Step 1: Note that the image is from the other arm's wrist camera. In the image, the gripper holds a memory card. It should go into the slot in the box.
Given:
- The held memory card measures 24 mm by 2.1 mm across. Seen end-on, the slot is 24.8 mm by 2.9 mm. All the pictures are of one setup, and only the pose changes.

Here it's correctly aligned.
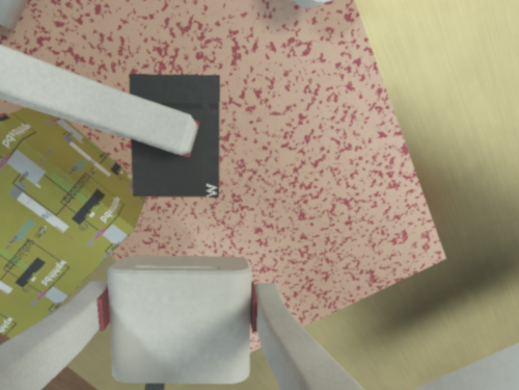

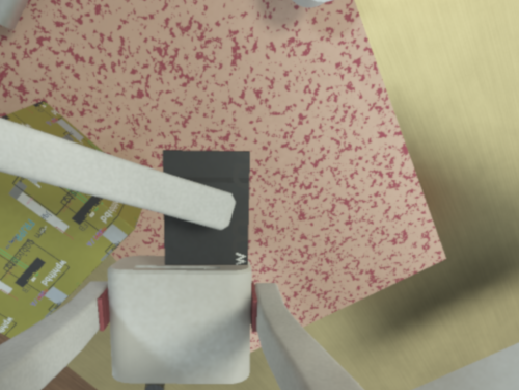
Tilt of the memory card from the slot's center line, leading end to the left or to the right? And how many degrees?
0 degrees
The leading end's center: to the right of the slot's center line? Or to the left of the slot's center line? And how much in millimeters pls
Right, 8.5 mm
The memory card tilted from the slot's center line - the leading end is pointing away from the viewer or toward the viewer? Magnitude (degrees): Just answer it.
0 degrees
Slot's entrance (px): (177, 267)

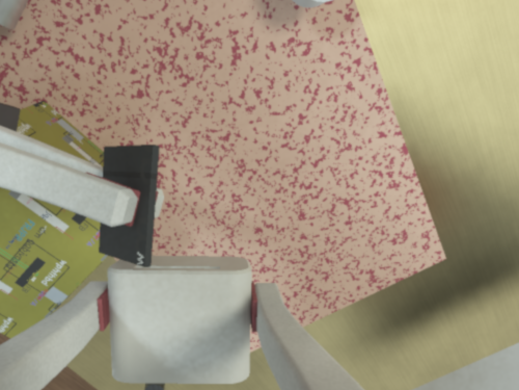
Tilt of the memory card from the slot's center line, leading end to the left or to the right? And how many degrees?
Left, 5 degrees
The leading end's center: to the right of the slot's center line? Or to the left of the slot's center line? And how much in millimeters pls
Left, 15.4 mm
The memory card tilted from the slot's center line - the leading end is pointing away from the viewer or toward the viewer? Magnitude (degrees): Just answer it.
Toward, 1 degree
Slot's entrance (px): (177, 267)

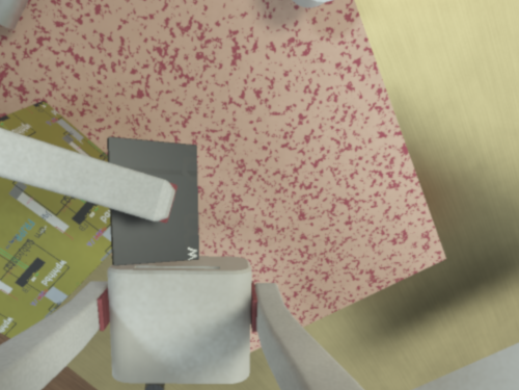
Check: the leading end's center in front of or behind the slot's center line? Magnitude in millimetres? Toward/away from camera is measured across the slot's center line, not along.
In front, 6.2 mm
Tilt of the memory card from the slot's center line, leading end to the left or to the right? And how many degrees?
Right, 1 degree
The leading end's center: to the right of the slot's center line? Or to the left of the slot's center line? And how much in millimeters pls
Left, 5.3 mm
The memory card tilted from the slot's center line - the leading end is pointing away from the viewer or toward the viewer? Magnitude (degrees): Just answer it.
Toward, 5 degrees
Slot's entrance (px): (177, 267)

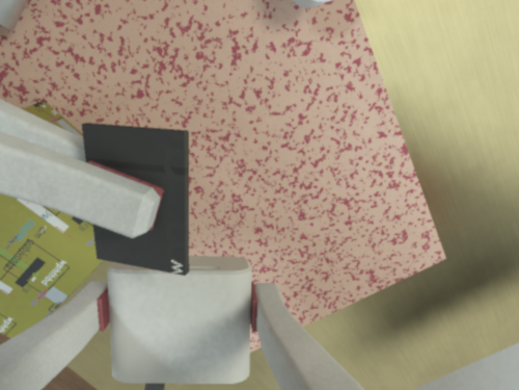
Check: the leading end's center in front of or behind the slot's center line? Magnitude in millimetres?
In front, 16.6 mm
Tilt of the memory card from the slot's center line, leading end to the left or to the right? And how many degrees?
Right, 1 degree
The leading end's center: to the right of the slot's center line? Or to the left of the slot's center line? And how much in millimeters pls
Left, 9.3 mm
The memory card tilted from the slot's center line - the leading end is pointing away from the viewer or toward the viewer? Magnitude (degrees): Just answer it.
Away, 14 degrees
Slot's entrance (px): (177, 267)

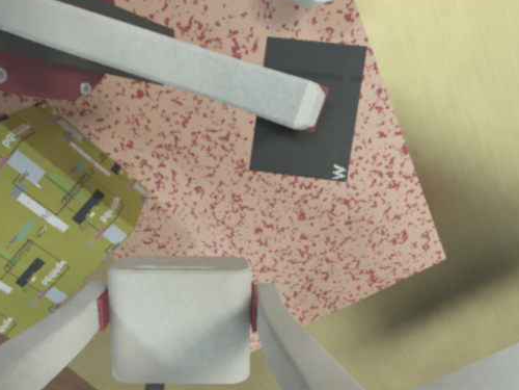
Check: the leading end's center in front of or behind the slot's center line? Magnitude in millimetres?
In front, 11.2 mm
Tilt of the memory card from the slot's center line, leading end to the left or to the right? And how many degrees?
Left, 7 degrees
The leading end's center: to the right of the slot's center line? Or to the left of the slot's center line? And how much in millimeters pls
Right, 31.7 mm
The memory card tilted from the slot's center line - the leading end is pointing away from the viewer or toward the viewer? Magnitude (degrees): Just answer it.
Toward, 6 degrees
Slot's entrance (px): (177, 267)
